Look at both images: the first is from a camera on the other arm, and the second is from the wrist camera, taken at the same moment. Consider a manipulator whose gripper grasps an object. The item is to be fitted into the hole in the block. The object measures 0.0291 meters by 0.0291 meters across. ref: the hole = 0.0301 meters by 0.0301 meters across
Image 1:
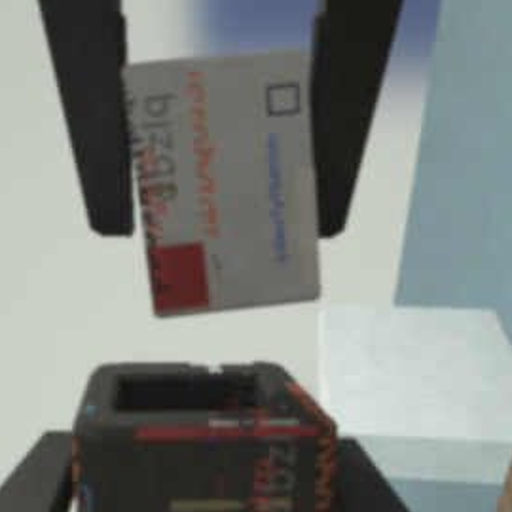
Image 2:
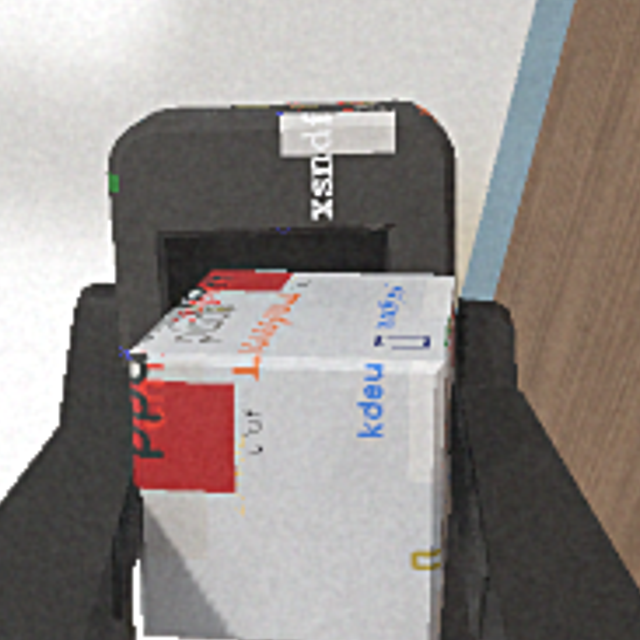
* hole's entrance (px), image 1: [193, 390]
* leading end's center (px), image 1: [230, 302]
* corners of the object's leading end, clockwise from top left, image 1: [160, 303], [289, 288], [315, 301], [159, 319]
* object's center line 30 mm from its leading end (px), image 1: [214, 134]
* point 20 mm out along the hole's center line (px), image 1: [193, 288]
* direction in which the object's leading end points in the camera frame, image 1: [0.11, 0.95, 0.29]
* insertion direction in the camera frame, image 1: [-0.01, 0.96, 0.30]
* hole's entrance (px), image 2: [280, 344]
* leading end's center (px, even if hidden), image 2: [333, 387]
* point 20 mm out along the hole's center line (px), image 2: [274, 388]
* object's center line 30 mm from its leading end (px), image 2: [299, 472]
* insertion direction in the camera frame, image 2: [0.01, -0.27, 0.96]
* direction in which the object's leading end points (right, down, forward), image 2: [0.12, -0.26, 0.96]
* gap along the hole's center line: 17 mm
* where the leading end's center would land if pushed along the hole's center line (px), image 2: [333, 349]
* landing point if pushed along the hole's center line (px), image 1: [229, 390]
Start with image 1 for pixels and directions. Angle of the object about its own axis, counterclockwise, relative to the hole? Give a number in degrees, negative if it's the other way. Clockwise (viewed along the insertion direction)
-2
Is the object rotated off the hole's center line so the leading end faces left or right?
right
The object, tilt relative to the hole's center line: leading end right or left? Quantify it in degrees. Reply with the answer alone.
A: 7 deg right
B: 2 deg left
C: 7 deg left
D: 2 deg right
A
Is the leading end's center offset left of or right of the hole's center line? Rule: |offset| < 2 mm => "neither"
right
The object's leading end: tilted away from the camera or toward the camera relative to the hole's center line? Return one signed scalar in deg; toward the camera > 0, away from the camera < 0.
0
